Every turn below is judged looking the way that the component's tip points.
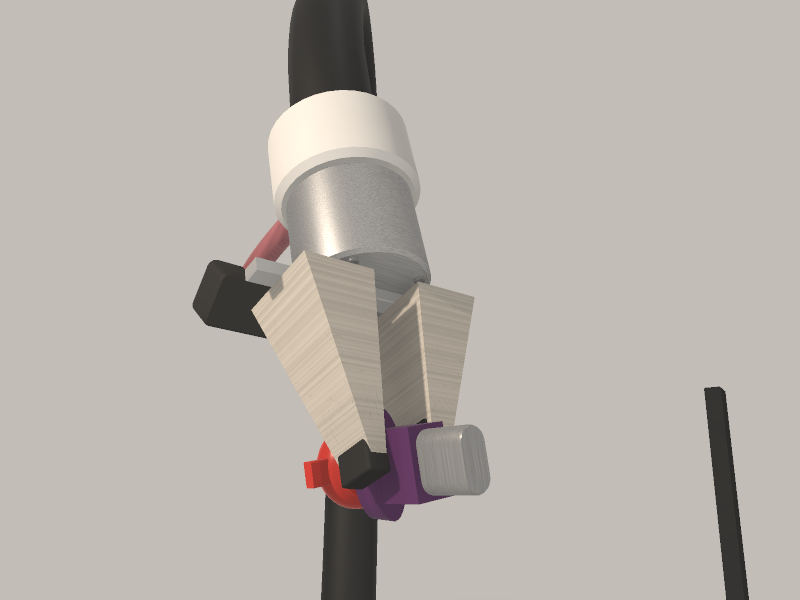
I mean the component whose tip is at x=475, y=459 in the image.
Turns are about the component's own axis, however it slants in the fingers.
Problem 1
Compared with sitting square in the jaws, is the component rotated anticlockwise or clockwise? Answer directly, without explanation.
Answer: Clockwise
